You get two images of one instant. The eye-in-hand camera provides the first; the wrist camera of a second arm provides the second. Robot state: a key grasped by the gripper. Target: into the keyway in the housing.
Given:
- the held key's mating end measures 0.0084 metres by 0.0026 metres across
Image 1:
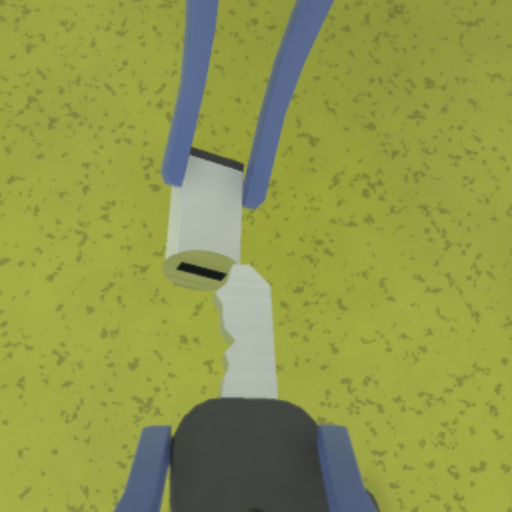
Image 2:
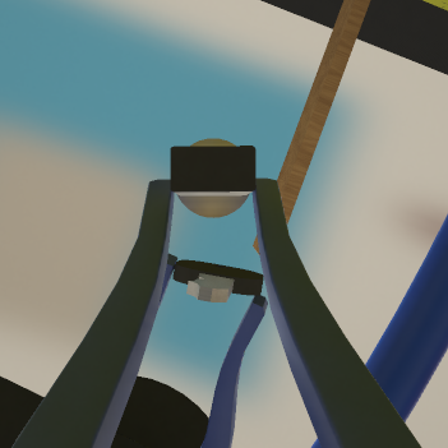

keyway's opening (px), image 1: (201, 271)
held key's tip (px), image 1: (239, 268)
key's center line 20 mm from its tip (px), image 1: (246, 396)
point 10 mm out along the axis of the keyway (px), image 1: (198, 320)
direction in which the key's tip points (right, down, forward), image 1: [-0.05, -0.94, 0.34]
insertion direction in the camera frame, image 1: [0.03, -0.92, 0.39]
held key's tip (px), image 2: (205, 294)
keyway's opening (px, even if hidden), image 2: (213, 177)
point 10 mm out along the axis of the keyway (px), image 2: (213, 180)
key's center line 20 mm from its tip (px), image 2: (214, 282)
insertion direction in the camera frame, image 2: [0.01, -0.13, -0.99]
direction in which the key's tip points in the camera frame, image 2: [-0.08, -0.13, -0.99]
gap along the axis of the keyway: 11.4 mm
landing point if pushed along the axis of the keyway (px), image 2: (204, 302)
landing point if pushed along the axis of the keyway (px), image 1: (242, 204)
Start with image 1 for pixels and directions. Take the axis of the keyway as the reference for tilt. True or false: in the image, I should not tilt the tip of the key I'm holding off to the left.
True
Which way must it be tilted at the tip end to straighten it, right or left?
right
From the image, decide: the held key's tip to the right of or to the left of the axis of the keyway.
right
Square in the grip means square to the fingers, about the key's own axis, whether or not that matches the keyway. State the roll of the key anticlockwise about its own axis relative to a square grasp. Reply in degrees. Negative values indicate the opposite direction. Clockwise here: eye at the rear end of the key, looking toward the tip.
-14
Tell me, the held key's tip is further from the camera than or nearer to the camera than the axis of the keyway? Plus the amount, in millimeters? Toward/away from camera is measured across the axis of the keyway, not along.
21.1 mm nearer
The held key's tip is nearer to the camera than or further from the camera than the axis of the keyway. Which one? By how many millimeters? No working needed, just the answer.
21.1 mm nearer
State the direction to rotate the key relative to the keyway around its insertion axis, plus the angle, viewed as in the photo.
clockwise, 10°
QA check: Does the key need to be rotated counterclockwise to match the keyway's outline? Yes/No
No
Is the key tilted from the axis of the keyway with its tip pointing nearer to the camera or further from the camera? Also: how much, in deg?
2 degrees nearer
